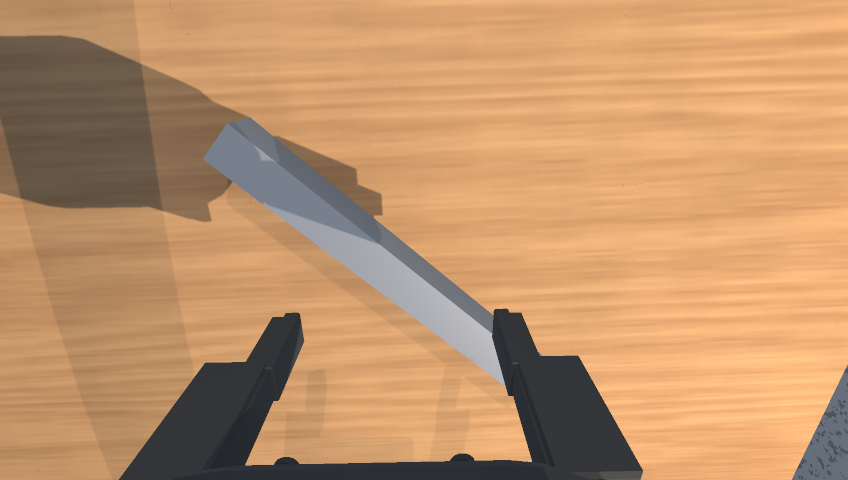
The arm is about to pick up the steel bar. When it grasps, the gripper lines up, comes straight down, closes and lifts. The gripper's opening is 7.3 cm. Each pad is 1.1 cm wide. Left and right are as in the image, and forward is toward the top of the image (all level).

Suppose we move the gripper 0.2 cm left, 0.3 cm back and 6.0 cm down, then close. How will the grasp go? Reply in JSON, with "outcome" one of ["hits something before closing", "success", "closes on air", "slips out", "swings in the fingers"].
{"outcome": "swings in the fingers"}
